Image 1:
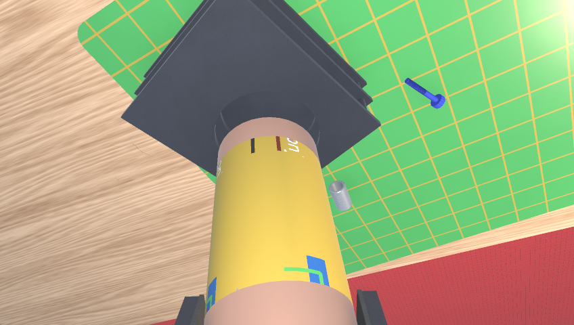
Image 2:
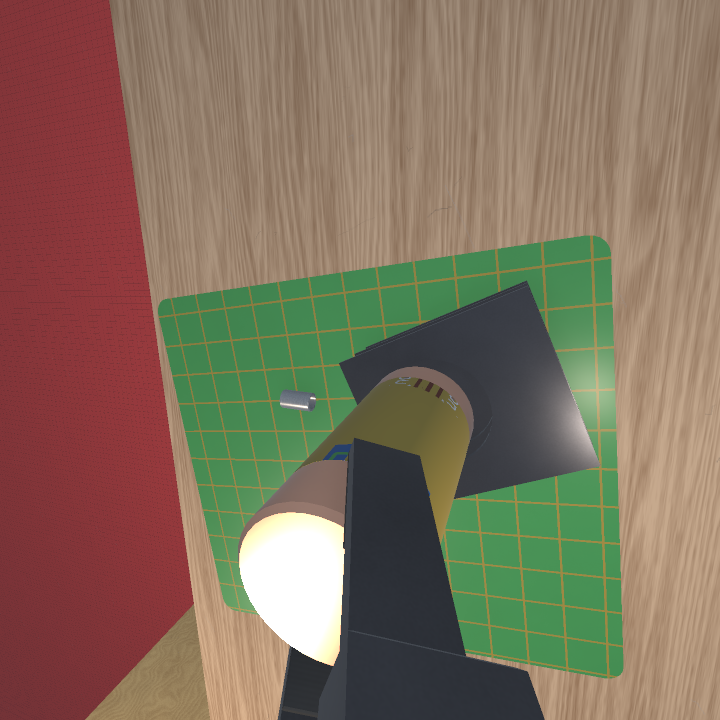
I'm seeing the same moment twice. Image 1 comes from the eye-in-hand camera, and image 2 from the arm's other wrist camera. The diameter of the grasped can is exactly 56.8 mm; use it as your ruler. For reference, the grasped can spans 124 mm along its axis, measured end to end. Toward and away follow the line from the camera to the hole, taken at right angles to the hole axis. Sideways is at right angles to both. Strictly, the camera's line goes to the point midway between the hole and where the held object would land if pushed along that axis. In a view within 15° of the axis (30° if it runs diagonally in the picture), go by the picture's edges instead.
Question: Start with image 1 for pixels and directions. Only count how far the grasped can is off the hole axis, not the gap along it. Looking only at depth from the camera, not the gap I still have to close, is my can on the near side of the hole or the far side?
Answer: It's on the far side.
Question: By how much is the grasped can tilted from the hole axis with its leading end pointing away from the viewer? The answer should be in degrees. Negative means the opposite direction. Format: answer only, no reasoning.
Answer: 1
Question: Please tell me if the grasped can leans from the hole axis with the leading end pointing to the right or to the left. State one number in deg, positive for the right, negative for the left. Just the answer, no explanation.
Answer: -4
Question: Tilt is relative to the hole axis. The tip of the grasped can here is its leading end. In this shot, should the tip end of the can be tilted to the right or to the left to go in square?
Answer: It should be tilted to the right.
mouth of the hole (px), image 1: (267, 137)
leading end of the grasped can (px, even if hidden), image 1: (267, 156)
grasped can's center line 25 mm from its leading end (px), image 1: (270, 186)
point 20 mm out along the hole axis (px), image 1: (266, 159)
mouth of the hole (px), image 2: (434, 413)
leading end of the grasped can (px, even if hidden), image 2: (420, 415)
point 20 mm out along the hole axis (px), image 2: (427, 426)
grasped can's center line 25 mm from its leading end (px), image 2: (408, 436)
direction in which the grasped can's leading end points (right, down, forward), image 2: [0.36, -0.29, 0.89]
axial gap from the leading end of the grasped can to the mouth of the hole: 10.3 mm
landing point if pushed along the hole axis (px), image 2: (424, 409)
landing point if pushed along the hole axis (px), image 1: (268, 145)
